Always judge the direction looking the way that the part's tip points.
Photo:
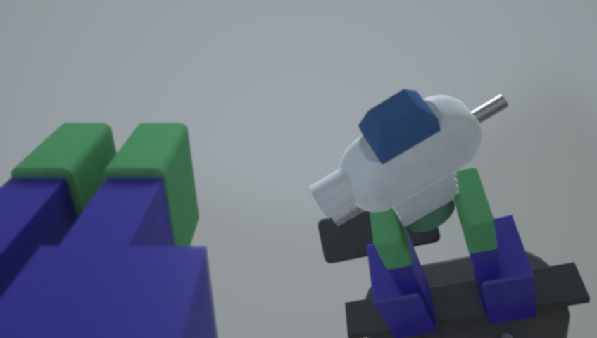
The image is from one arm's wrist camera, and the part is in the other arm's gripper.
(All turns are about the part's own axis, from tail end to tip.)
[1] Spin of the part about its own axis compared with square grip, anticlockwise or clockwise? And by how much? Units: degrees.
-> 19 deg clockwise
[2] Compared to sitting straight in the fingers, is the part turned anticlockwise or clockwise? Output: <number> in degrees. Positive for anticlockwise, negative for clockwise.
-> -19
